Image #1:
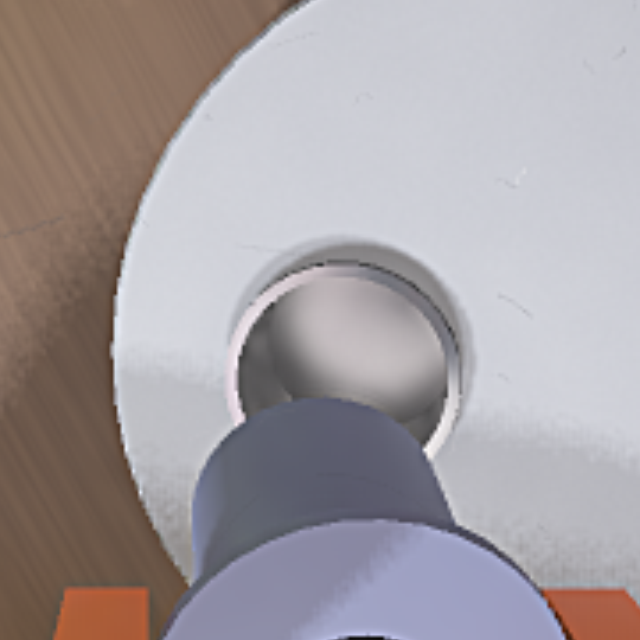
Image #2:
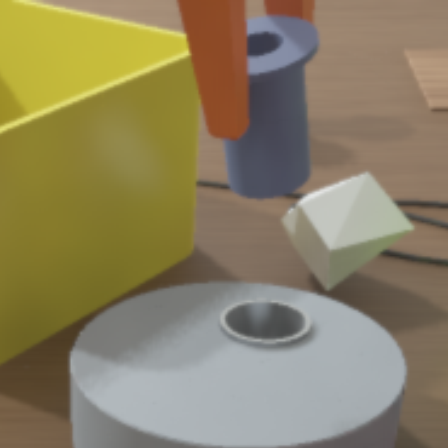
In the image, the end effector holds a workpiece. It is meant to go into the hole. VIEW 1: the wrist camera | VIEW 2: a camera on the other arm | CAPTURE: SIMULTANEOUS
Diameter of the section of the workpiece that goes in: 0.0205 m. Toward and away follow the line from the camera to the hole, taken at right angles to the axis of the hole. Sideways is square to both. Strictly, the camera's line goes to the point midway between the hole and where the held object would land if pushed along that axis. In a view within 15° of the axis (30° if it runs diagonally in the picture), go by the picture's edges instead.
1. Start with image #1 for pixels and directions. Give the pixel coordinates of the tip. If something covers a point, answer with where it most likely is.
[316, 515]

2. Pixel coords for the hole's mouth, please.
[341, 382]

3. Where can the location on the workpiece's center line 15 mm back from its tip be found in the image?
[333, 594]

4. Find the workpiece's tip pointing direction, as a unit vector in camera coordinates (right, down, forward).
[0.00, -0.42, 0.91]

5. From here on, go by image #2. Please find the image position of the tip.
[269, 176]

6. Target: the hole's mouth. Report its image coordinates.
[265, 320]

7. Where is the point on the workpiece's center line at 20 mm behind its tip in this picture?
[262, 100]

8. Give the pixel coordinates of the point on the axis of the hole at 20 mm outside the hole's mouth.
[271, 250]

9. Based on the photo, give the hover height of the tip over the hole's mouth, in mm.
40.6

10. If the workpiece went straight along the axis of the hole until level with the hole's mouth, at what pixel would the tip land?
[256, 323]

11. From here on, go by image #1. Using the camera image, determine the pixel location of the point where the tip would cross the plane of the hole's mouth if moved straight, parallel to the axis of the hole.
[369, 395]

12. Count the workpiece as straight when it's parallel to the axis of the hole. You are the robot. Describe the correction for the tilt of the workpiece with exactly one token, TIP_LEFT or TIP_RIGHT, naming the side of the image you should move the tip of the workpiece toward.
TIP_RIGHT

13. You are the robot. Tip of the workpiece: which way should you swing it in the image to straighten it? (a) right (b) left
a

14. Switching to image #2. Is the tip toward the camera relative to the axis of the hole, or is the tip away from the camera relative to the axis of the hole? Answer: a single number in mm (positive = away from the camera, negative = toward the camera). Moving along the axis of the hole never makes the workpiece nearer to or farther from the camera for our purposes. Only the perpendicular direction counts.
-2.2

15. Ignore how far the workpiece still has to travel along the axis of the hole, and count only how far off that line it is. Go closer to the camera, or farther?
Farther.
